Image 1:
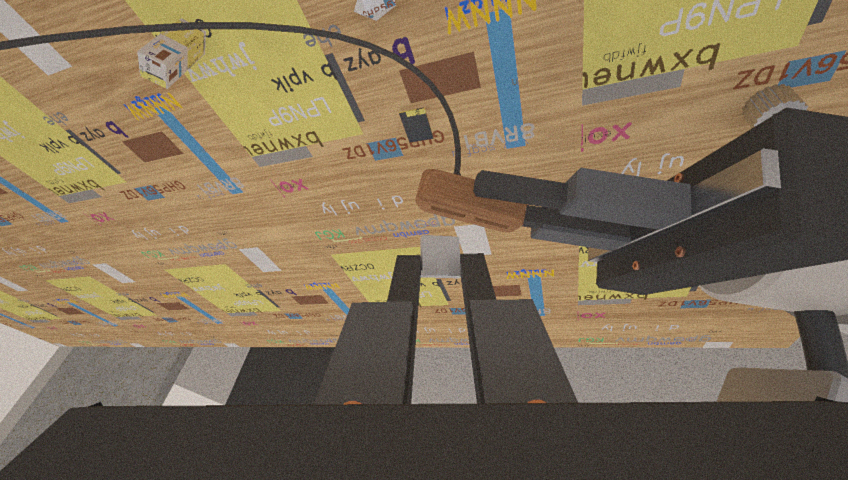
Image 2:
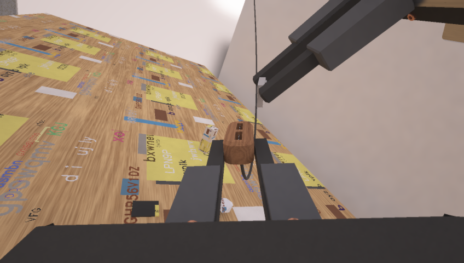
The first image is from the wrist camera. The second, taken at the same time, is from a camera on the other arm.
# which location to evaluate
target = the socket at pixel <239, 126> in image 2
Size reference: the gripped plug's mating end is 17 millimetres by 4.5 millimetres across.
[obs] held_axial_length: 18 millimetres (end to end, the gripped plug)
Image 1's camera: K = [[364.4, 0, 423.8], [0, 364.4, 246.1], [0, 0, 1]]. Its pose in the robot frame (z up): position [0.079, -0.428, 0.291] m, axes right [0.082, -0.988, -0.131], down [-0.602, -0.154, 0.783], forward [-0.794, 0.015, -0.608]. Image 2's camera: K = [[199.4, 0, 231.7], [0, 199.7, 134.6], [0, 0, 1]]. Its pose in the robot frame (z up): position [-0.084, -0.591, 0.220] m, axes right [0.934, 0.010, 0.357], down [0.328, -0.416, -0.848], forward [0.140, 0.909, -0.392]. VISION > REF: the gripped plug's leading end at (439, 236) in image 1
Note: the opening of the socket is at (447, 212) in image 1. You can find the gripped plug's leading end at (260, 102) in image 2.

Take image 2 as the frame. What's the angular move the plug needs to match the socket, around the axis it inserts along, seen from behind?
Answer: 7 degrees counterclockwise

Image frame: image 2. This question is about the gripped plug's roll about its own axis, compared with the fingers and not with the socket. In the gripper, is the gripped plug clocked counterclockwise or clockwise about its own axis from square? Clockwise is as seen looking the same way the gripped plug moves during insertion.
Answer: Clockwise

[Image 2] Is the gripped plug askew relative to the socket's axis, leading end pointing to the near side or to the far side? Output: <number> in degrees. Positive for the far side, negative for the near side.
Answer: 14

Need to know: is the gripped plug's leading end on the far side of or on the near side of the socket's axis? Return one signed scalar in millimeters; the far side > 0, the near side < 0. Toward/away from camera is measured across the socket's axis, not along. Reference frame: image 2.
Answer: 2.2
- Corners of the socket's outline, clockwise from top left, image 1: (431, 205), (465, 214), (463, 217), (430, 209)
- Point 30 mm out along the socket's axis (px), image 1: (434, 268)
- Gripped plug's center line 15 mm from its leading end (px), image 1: (440, 269)
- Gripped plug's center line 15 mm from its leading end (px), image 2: (261, 85)
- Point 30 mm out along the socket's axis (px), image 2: (238, 90)
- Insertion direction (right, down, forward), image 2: [0.04, 0.94, 0.33]
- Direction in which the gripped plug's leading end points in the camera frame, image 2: [0.02, 0.83, 0.56]
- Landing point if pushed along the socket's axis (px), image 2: (260, 125)
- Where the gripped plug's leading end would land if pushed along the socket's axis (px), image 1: (449, 198)
